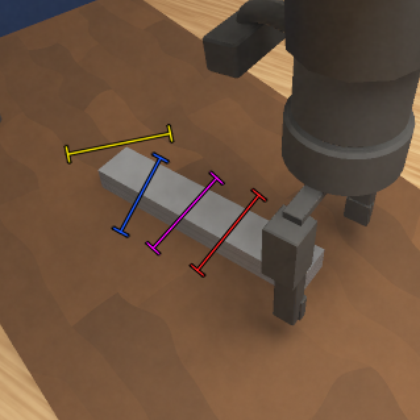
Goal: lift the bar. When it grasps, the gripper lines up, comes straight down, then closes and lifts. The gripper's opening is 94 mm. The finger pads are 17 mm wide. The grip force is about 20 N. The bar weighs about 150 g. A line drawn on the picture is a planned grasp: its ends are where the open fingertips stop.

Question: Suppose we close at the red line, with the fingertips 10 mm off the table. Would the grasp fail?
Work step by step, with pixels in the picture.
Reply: Open fingertips: [197, 270] and [258, 195]
Way in: clear.
The fingers overlap it by 11 mm from their tips.
Width at the pads: 37 mm
Once gripped, the pads press on it head-on.
Weight: about 150 g
Center of mass: [204, 215], 27 mm horizontally from the middle of where it's gripped
The pads can hold that.
Answer: No
